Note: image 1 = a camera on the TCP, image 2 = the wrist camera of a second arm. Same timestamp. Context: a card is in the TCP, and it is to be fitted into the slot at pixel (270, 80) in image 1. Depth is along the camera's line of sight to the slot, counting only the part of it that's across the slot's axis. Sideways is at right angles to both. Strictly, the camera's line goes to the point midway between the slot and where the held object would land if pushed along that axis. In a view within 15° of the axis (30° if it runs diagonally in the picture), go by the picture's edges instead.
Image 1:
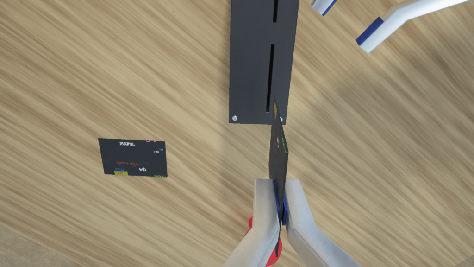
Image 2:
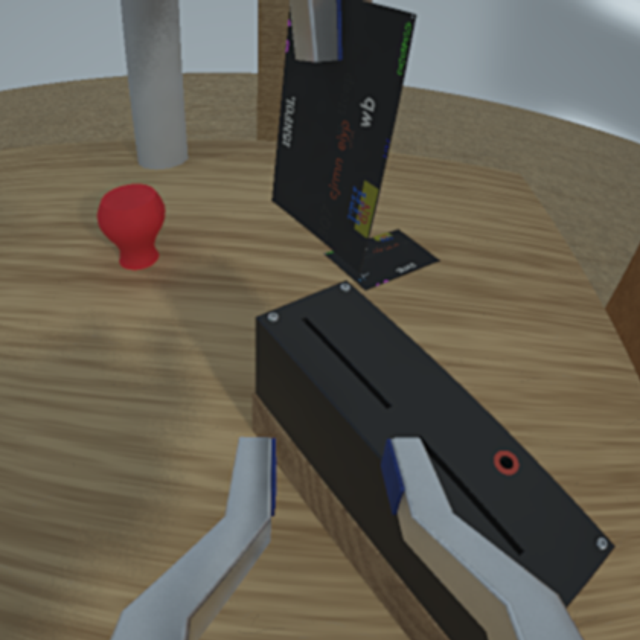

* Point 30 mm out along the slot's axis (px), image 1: (274, 89)
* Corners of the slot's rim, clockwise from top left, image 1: (271, 44), (274, 44), (268, 112), (265, 112)
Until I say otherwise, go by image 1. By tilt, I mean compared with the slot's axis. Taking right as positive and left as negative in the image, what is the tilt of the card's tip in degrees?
2°
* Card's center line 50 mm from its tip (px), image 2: (331, 104)
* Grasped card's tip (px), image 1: (271, 132)
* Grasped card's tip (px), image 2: (312, 233)
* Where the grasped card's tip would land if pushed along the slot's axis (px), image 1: (266, 112)
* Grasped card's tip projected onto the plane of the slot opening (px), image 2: (304, 316)
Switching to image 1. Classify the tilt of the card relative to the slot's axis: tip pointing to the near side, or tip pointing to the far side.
Far side
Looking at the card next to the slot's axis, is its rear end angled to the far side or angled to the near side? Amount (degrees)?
Near side, 2°
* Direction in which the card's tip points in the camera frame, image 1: [0.07, -0.38, 0.92]
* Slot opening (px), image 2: (343, 359)
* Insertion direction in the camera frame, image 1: [0.02, -0.41, 0.91]
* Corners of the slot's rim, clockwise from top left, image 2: (301, 318), (306, 316), (392, 405), (386, 408)
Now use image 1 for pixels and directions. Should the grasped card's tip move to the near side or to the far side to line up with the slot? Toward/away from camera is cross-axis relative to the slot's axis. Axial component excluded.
Near side
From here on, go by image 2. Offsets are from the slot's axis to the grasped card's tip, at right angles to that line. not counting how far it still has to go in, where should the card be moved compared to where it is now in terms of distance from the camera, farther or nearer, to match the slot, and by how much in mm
nearer, 21 mm
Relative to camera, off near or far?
Far
